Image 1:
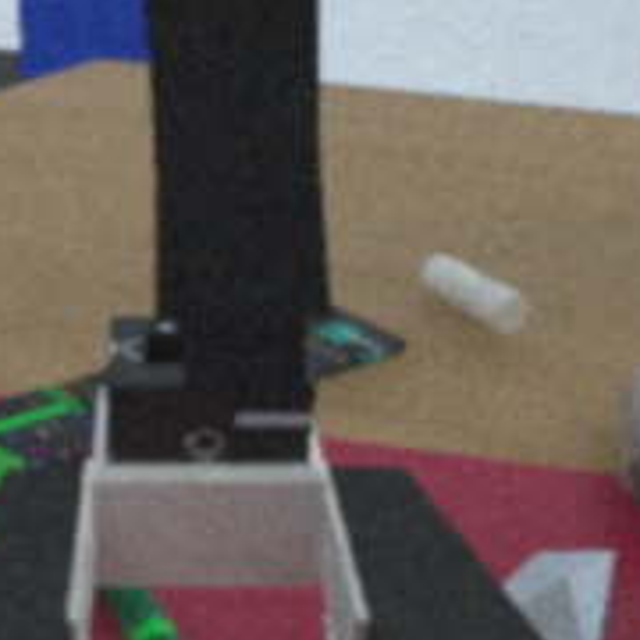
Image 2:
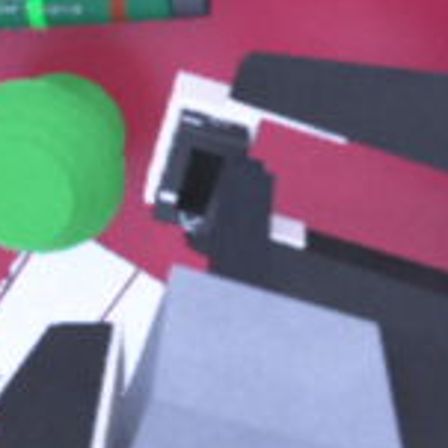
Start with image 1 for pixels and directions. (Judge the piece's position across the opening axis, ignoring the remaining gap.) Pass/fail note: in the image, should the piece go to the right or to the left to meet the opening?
To the left
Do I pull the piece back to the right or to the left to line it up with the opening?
left
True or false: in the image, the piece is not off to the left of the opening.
True
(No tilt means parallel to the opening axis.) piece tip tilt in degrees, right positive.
4
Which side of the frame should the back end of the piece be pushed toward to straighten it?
Right
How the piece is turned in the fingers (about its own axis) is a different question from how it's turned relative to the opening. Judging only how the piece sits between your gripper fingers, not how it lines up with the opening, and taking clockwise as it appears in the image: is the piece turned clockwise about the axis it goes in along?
Yes
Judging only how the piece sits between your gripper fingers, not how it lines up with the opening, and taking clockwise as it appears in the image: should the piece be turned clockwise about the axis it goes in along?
No
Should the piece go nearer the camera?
No
